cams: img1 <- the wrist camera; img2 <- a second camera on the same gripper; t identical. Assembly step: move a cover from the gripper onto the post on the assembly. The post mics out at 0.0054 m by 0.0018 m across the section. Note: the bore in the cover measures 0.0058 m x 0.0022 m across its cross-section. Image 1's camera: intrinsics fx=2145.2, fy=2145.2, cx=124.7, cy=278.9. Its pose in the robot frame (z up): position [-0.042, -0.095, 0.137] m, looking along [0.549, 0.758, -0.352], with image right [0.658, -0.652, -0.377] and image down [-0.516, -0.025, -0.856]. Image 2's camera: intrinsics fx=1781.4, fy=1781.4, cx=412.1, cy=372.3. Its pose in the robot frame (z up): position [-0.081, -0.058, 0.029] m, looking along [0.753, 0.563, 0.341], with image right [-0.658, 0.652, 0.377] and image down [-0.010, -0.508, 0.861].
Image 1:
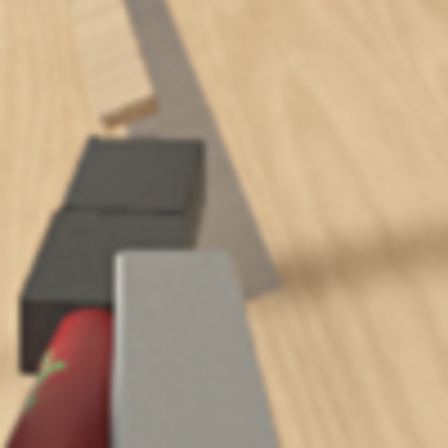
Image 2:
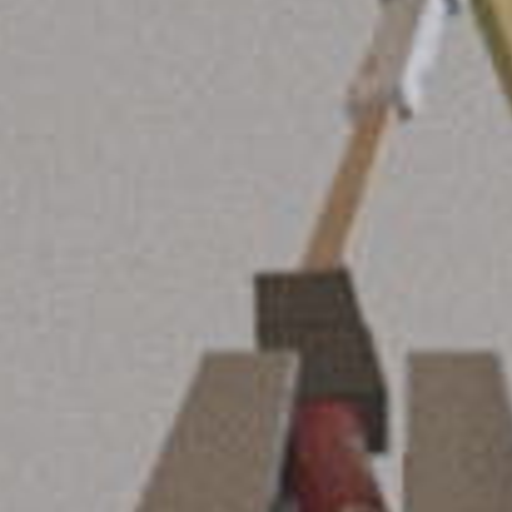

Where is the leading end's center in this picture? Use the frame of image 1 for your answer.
[146, 172]
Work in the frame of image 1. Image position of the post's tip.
[128, 114]
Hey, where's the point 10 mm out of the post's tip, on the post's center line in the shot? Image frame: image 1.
[137, 147]
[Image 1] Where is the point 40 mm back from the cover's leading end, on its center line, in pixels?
[82, 376]
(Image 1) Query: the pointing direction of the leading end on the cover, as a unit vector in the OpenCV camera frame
[0.12, -0.39, 0.91]
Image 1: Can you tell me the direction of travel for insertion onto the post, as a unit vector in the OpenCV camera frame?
[-0.08, -0.35, 0.93]
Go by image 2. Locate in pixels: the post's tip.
[322, 270]
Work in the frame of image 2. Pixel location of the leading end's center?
[302, 300]
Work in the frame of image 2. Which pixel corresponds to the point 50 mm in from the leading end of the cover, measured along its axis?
[340, 505]
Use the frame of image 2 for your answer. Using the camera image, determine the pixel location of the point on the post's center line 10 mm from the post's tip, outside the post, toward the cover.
[310, 303]
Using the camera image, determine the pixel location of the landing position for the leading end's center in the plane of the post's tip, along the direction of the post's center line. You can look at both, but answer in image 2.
[317, 258]
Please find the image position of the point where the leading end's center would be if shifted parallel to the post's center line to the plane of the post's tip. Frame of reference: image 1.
[134, 129]
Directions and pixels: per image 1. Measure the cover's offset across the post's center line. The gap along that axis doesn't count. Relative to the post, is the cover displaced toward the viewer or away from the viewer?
Away from the viewer
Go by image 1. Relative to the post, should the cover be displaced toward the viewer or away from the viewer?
Toward the viewer
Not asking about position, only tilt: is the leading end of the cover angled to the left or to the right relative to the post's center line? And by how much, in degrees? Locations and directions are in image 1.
Right, 11°
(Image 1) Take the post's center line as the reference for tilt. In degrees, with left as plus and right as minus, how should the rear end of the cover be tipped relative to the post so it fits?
-11°
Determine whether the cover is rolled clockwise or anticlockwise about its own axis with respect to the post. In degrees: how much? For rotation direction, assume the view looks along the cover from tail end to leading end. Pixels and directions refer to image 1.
Clockwise, 22°
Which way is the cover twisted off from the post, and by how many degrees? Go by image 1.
Clockwise, 22°
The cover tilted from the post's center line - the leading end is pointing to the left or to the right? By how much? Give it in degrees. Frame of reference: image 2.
Left, 9°
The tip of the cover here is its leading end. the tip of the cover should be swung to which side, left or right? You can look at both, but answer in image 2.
right
